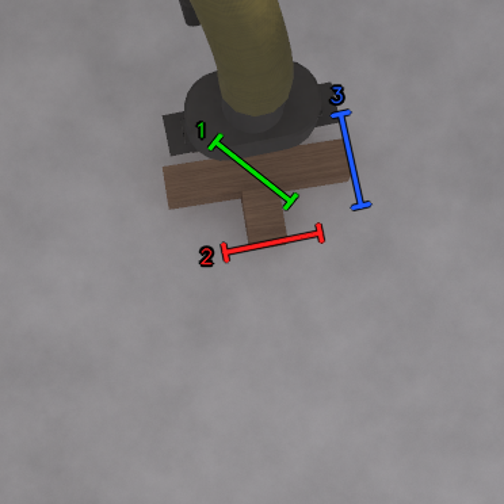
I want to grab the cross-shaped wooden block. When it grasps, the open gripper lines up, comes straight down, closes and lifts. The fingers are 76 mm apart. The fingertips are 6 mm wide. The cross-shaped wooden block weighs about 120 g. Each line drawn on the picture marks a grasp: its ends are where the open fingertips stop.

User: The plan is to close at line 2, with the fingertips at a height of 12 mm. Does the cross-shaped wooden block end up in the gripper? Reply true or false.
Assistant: true
